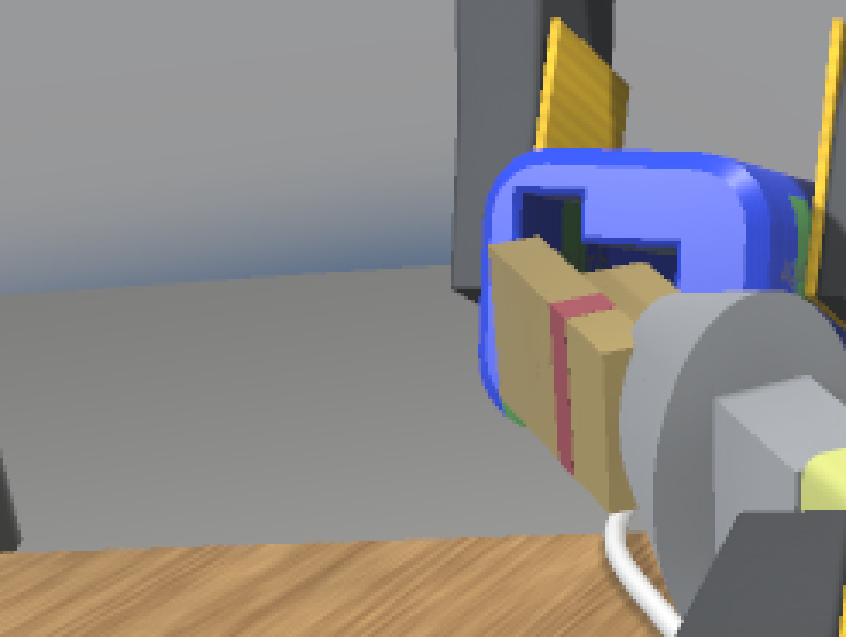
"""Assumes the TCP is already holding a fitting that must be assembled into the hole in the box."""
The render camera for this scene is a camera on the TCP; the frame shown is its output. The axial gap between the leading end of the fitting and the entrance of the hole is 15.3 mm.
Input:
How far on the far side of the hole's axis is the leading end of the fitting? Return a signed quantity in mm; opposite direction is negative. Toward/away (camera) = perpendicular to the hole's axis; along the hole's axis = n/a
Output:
-4.6

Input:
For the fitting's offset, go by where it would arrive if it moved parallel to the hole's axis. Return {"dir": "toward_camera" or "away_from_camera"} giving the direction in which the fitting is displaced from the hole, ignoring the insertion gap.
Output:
{"dir": "toward_camera"}

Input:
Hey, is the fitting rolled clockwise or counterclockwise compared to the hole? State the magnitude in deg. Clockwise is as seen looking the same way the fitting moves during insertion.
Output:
5.0 degrees counterclockwise

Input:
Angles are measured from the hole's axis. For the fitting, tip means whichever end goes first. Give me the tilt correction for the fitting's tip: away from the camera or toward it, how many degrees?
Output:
Toward the camera, 52.0°

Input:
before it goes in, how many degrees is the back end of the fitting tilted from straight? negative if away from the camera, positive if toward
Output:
+52.0°

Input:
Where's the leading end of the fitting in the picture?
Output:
(569, 303)

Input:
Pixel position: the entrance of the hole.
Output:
(594, 280)

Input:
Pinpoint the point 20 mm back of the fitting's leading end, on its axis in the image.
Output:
(660, 388)

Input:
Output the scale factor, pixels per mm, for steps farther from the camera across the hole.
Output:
8.9

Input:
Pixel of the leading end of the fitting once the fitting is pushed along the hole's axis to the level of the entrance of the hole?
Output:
(633, 308)

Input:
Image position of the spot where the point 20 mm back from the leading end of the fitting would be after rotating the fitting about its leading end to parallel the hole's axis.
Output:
(468, 295)
